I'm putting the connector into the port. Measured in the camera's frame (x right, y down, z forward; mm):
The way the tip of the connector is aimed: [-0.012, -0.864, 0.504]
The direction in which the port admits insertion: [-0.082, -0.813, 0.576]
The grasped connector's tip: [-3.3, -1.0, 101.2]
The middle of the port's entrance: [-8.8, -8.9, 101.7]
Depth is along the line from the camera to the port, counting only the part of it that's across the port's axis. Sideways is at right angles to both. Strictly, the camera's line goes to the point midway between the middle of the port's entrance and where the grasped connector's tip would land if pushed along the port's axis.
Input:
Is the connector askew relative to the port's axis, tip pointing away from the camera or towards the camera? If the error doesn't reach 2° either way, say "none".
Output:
Towards
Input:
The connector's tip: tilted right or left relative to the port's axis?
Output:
Right
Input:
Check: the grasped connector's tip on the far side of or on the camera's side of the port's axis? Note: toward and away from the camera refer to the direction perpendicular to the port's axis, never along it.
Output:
Far side
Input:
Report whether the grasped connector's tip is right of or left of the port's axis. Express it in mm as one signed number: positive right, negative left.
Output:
5
